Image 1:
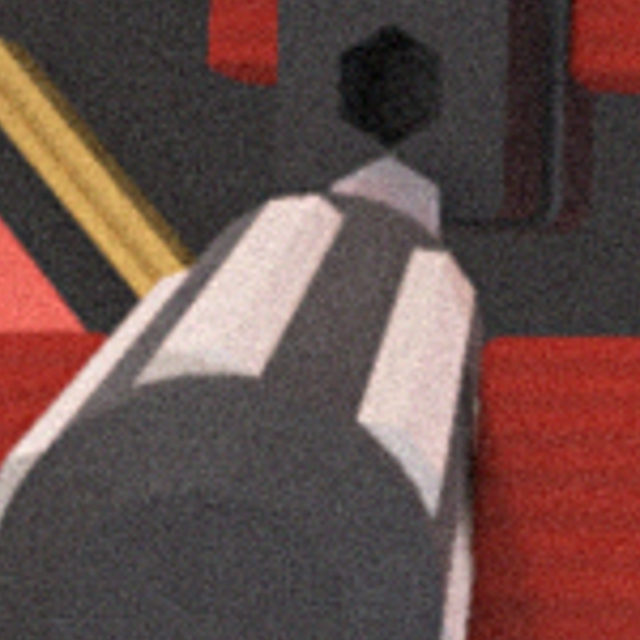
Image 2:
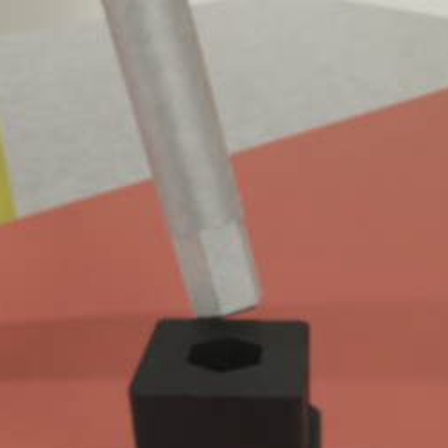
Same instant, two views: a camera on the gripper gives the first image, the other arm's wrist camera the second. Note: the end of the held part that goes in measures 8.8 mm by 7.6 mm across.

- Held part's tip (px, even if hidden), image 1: (387, 213)
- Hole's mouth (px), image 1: (389, 86)
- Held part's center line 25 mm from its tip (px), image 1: (356, 283)
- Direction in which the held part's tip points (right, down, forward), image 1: [0.00, -0.27, 0.96]
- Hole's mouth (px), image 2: (225, 354)
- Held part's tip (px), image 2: (230, 309)
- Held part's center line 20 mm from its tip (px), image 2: (181, 132)
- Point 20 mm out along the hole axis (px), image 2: (214, 167)
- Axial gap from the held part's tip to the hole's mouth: 1.2 mm
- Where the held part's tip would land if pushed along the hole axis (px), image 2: (230, 319)
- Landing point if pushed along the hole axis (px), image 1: (392, 213)

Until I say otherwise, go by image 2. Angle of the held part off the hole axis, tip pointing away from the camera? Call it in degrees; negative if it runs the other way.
-11

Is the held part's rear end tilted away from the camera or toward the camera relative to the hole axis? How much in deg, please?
11 deg away

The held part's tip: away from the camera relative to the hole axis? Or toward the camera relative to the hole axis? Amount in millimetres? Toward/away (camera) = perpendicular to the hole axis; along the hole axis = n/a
9.3 mm away

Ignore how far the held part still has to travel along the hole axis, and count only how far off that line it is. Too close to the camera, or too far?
Too far.

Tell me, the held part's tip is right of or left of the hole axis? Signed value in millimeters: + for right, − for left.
0.8

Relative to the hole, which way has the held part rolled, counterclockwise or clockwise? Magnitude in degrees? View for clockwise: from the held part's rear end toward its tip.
2 deg clockwise

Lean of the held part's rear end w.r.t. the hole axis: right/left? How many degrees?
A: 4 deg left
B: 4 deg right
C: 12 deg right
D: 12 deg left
D

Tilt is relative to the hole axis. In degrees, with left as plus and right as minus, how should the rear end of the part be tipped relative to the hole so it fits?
-12°
